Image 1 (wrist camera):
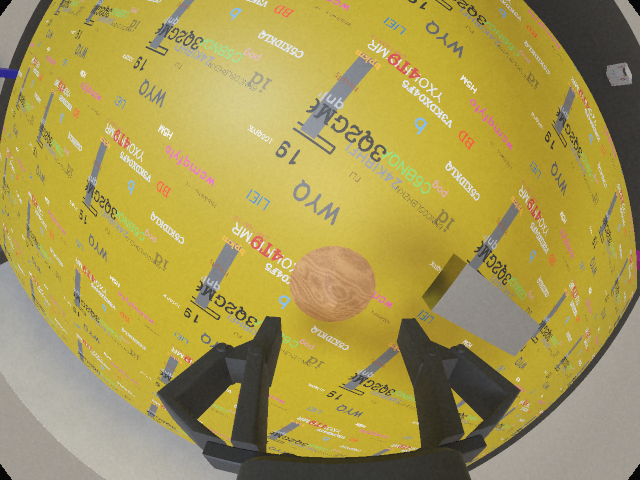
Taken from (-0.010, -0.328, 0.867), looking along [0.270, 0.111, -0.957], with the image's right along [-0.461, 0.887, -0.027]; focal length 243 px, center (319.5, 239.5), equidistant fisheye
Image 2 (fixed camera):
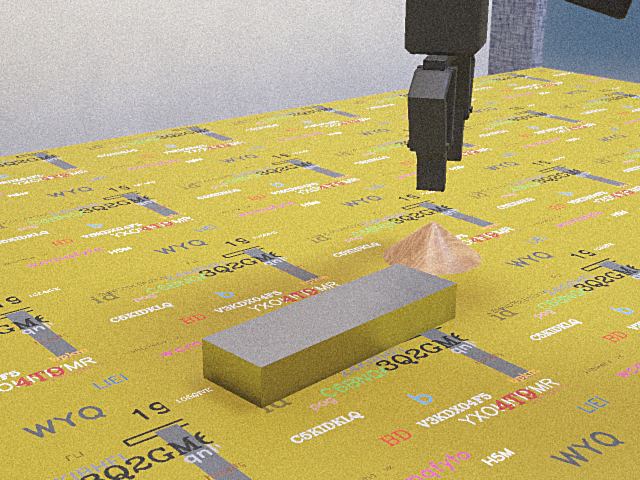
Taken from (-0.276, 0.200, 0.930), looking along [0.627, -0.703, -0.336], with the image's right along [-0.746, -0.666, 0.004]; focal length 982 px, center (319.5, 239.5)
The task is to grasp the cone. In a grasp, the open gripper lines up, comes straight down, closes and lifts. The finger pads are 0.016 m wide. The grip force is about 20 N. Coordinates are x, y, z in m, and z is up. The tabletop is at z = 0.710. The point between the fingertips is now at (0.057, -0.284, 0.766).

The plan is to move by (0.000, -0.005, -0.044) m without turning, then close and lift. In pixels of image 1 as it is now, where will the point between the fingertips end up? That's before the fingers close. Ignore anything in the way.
(332, 288)

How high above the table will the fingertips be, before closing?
0.013 m

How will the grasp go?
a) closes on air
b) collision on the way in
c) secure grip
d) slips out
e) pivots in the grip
d

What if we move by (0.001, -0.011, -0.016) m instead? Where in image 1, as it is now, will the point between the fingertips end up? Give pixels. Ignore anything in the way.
(322, 308)

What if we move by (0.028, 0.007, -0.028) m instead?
(327, 338)

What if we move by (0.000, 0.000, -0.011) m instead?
(340, 320)

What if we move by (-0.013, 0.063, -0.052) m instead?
(417, 304)
